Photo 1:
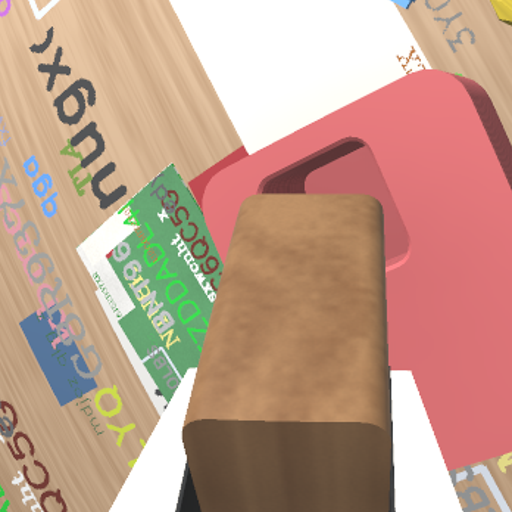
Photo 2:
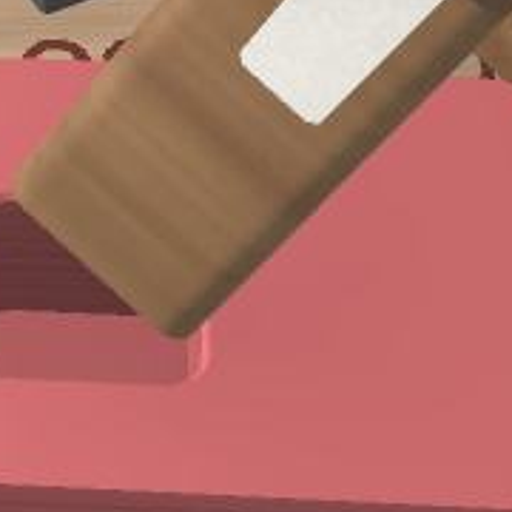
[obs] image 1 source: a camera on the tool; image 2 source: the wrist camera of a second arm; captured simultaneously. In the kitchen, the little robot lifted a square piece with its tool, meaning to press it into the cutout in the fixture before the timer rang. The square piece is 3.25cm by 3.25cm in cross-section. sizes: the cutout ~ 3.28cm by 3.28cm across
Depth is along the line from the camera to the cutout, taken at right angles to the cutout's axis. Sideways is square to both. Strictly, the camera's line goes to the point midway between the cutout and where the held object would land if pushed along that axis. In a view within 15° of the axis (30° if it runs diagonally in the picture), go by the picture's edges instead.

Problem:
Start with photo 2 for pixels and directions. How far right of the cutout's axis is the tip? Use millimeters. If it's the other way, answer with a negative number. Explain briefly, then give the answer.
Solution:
Tip at (137, 216), cutout at (90, 284)
Gap along the axis ≈ 16.8 mm
Pushed straight in, it lands at (131, 289)
Its miss has a component of 41.4 px right
Scale that way ≈ 6.86 px/mm
Offset = 41.4 / 6.86 = 6.0 mm
=> 6.0

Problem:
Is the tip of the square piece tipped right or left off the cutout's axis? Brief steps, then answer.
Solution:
Tip at (137, 216)
20 mm back along its center line: (218, 127)
If it were straight, that would be at (145, 120)
The difference has a component of 74.0 px right
At about 7.5 px/mm, that's 74.0 / 7.5 = 9.9 mm
Its tail end leans asin(9.9 / 20) = 30° that way, so its tip points left
=> left

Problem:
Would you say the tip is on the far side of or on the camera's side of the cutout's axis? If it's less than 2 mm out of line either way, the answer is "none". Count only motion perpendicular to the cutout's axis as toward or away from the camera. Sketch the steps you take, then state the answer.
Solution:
Photo 2: tip at (137, 216), cutout at (90, 284)
Photo 1: tip at (313, 254), cutout at (331, 220)
Let g be the gap along the axis, d the offset away from photo 2's camera, and s the offset to the right in photo 2
s ≈ 6.0 mm
In photo 2 it looks 10.0 mm out along the axis: 0.61 g + 0.79 d - 0.01 s = 10.0
In photo 1 it looks 6.7 mm out along the axis: 0.39 g - 0.92 d - 0.03 s = 6.7
Solving: g = 16.9 mm, d = -0.3 mm
=> none

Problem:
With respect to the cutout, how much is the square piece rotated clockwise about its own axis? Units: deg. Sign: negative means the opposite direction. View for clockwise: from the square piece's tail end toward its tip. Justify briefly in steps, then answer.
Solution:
Across its tip, its midline runs from (51, 138) to (224, 294)
Matched to the cutout, that would run from (38, 171) to (233, 259)
So it's rolled about 29° clockwise
=> 29

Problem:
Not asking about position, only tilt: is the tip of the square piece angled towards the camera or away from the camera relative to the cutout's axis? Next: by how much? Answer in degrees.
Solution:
towards, 7 deg
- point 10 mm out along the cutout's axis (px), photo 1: (316, 225)
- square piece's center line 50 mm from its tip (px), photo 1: (297, 414)
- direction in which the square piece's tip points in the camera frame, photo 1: [0.00, -0.53, 0.85]
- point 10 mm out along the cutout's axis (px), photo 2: (92, 242)
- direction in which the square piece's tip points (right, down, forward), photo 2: [-0.51, 0.61, 0.61]
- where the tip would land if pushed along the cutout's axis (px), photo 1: (339, 242)
